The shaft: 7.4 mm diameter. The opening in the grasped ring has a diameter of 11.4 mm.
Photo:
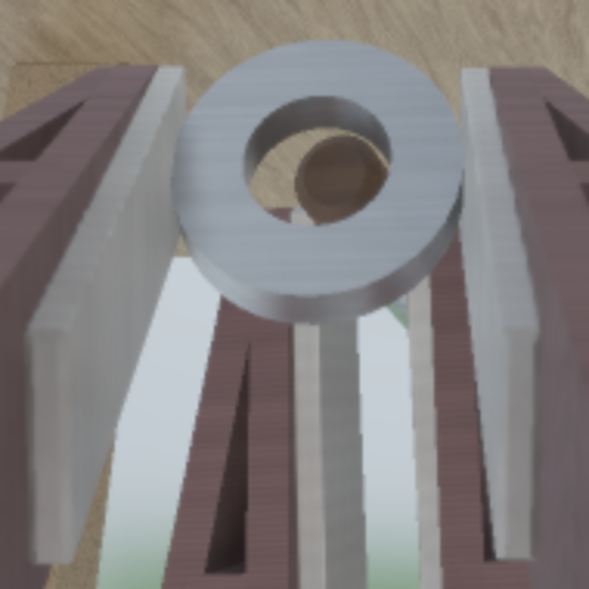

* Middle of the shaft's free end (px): (334, 174)
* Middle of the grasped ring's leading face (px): (321, 190)
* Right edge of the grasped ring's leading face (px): (463, 195)
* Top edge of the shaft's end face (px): (335, 143)
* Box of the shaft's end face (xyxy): [303, 143, 364, 205]
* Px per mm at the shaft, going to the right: 11.9
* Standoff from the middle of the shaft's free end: 3.2 mm
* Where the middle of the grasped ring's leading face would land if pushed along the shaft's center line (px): (333, 204)
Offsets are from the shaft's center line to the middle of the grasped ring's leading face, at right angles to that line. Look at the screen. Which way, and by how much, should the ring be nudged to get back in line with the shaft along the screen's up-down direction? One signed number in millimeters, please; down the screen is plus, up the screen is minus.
-2.5 mm
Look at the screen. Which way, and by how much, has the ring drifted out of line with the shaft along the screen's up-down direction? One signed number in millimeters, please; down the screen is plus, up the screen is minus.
+2.5 mm
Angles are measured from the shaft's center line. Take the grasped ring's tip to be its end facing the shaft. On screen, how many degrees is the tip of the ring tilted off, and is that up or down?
12.6°, down
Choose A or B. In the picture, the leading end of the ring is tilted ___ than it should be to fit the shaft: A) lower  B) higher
A
